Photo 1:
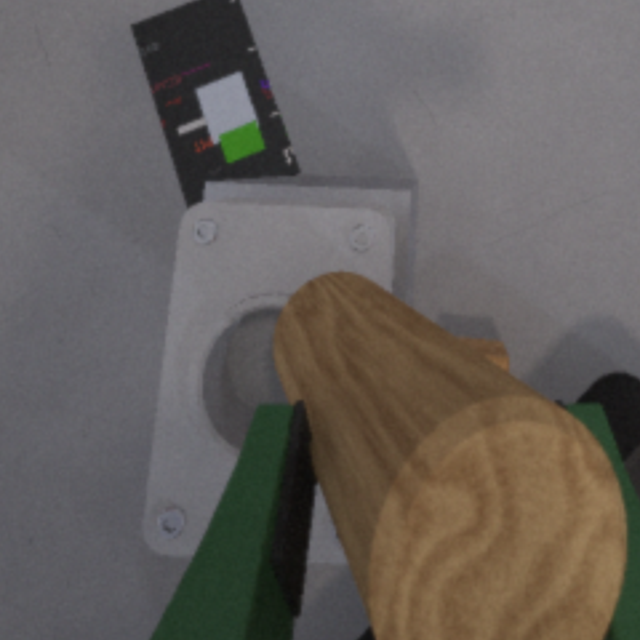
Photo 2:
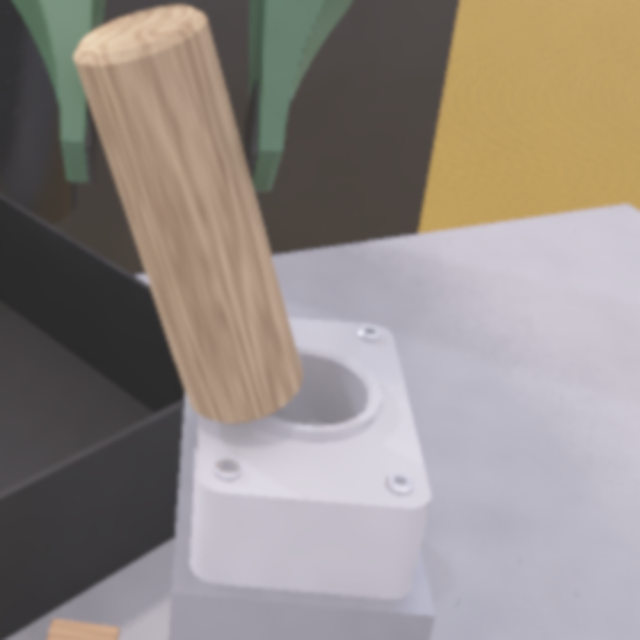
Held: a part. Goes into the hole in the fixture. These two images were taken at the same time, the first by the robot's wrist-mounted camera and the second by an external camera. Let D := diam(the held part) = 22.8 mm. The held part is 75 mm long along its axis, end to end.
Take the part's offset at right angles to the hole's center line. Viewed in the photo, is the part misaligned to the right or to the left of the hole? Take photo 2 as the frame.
Left
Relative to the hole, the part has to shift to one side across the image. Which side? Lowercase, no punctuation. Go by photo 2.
right
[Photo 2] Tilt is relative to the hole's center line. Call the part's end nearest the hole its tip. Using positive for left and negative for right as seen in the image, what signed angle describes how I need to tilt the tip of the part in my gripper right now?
18°
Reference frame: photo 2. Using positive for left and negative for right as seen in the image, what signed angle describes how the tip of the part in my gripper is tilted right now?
-18°
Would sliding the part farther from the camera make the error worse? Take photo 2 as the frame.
No
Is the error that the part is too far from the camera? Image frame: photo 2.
No
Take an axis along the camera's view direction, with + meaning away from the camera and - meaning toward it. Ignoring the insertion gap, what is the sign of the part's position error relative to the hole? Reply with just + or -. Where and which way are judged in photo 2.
-
